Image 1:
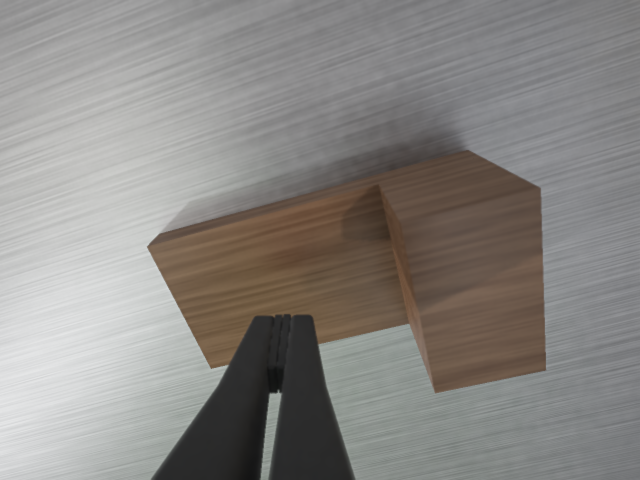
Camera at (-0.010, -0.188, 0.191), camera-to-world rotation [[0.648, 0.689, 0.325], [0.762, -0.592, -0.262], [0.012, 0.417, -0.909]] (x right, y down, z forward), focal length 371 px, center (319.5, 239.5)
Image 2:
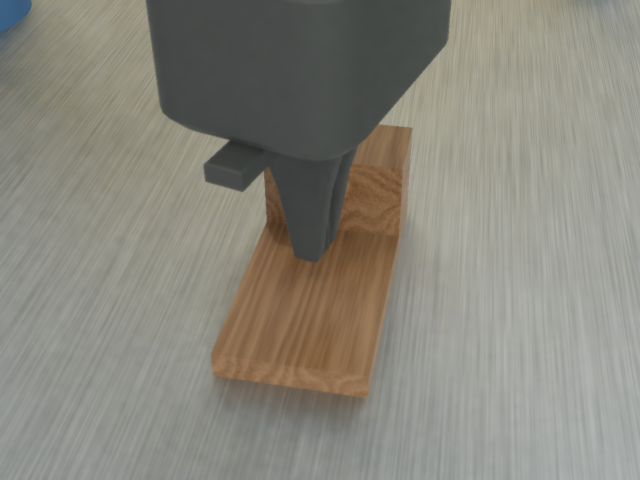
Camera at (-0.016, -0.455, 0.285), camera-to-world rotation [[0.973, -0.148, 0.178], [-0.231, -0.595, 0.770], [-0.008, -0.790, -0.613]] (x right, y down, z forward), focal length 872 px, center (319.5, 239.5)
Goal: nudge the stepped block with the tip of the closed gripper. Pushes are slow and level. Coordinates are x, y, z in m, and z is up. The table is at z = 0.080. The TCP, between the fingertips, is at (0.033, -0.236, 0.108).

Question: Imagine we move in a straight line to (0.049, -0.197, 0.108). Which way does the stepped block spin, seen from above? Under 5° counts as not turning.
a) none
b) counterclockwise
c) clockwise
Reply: a

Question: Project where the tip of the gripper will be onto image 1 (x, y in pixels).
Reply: (434, 285)
